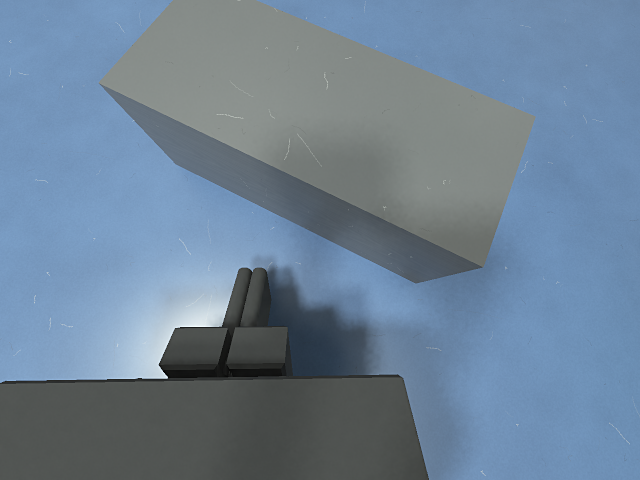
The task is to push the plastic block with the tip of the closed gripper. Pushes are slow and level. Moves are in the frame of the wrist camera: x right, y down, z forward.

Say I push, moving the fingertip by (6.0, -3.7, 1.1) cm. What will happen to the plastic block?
It slides, and turns counterclockwise by about 25° (seen from above).

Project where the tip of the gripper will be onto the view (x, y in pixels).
(388, 202)

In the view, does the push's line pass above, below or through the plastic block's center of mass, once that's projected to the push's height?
Below it

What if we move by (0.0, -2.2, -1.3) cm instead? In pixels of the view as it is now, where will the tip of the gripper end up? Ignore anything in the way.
(247, 233)

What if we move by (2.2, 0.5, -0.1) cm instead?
(305, 296)

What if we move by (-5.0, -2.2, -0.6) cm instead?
(129, 233)
